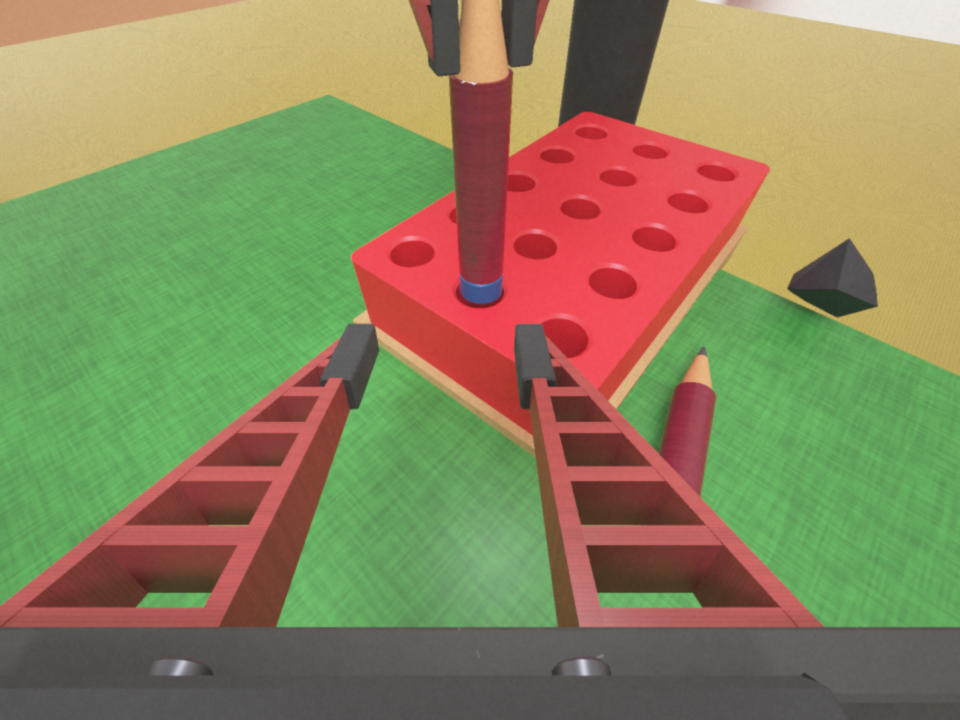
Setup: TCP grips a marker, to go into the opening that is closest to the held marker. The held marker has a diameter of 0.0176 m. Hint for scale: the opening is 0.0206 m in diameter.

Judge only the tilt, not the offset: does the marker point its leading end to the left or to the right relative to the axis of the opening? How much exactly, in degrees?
0°
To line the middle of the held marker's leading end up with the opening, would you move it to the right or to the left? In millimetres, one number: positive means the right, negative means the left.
-0.5
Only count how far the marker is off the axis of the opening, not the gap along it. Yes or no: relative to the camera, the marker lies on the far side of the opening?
No
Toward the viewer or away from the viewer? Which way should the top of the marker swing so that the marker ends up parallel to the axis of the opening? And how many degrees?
0°
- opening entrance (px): (480, 289)
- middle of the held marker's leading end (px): (481, 290)
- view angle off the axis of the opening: 48°
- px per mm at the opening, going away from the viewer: 1.6
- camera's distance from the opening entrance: 17.7 cm
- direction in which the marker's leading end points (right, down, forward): [0.00, 0.62, 0.78]
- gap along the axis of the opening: 0.2 mm
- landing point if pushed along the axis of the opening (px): (481, 291)
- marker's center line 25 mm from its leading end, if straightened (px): (481, 240)
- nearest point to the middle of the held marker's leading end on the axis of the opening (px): (480, 288)
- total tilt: 0°
